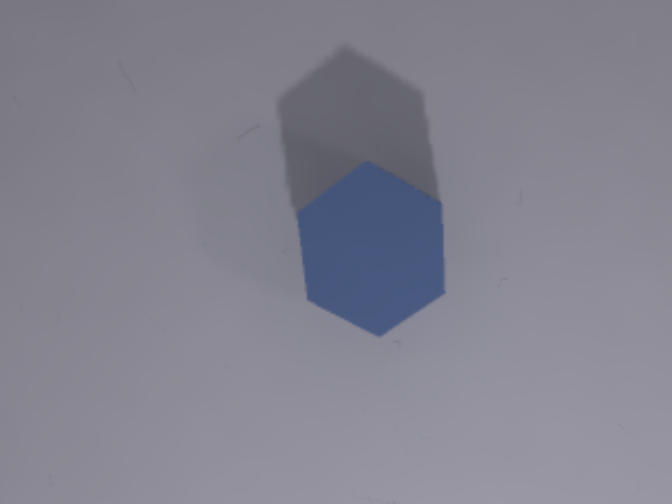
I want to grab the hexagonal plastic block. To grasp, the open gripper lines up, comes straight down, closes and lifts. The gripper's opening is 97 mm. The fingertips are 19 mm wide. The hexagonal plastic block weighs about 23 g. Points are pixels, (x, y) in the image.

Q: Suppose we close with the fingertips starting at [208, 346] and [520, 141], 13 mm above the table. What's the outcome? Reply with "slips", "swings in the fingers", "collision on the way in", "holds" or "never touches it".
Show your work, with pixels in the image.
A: Way in: clear.
The fingers overlap it by 11 mm from their tips.
Width at the pads: 39 mm
Once gripped, the pads press on it head-on.
Weight: about 23 g
Center of mass: [375, 249], 3 mm horizontally from the middle of where it's gripped
The pads can hold that.
Answer: holds
